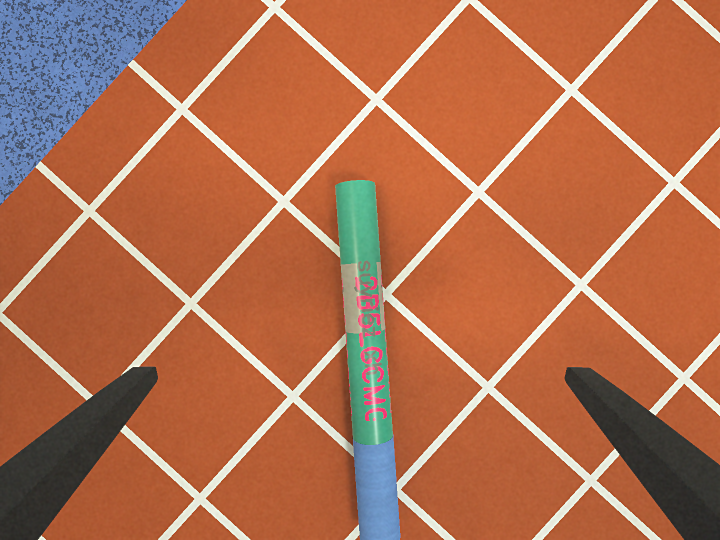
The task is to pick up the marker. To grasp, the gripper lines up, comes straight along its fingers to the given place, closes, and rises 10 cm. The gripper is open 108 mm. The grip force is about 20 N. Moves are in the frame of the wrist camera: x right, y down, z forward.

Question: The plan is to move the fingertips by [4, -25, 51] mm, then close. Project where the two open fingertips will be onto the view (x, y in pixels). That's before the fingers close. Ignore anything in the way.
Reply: [234, 274] and [505, 274]

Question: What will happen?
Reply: It's held firmly, and lifts cleanly.

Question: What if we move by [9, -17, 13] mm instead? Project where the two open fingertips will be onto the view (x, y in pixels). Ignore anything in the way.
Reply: [211, 305] and [573, 305]

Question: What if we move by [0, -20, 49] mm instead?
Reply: [223, 288] and [497, 288]
